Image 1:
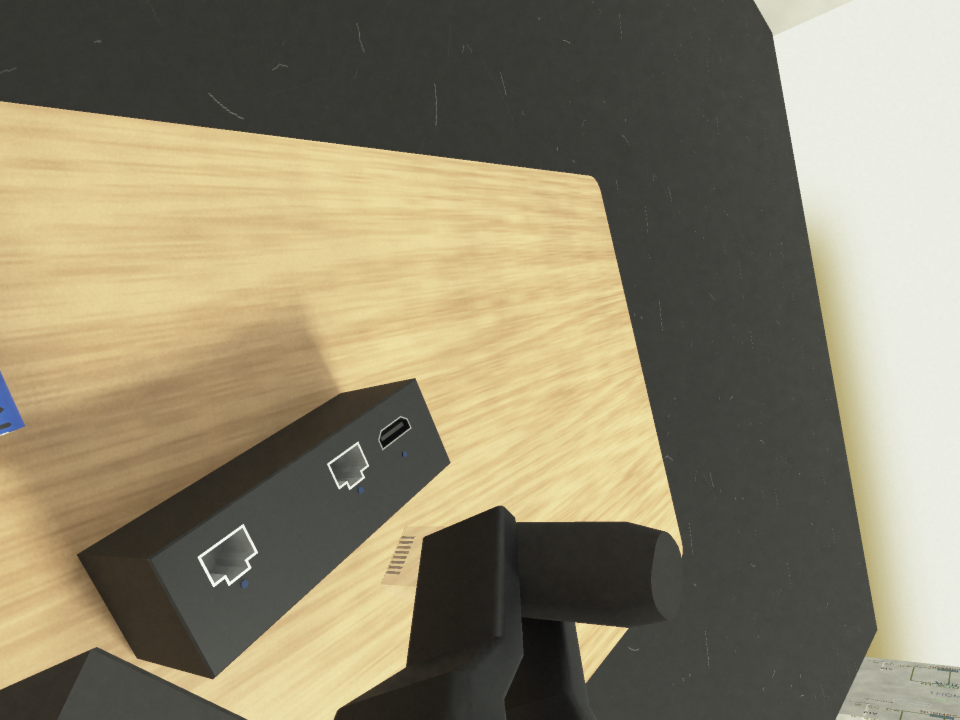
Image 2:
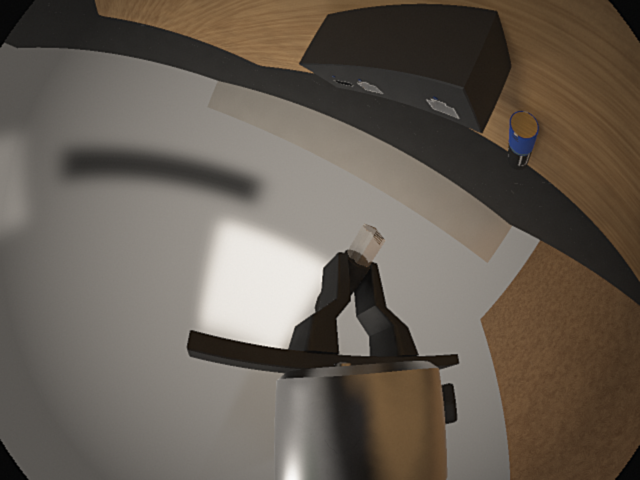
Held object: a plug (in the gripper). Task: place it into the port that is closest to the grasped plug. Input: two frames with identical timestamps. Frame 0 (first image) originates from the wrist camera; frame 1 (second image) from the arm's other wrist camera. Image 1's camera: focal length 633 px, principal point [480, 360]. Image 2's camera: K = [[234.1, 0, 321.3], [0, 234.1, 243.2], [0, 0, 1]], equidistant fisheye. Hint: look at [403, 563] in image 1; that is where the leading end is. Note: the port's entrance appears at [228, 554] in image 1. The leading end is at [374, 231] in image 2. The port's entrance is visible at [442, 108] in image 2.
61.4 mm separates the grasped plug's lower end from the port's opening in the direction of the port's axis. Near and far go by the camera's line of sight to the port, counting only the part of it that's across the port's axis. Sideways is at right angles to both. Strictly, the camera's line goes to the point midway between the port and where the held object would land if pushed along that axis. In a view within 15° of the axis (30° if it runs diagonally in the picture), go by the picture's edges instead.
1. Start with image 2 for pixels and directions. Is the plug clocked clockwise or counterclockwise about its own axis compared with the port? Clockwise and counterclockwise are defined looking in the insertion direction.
Counterclockwise
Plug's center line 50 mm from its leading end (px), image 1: [653, 574]
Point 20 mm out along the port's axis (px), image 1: [275, 556]
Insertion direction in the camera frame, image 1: [-0.78, 0.16, 0.61]
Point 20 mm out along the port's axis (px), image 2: [422, 147]
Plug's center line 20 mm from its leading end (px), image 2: [352, 266]
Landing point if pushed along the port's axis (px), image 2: [443, 108]
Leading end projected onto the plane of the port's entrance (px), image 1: [228, 555]
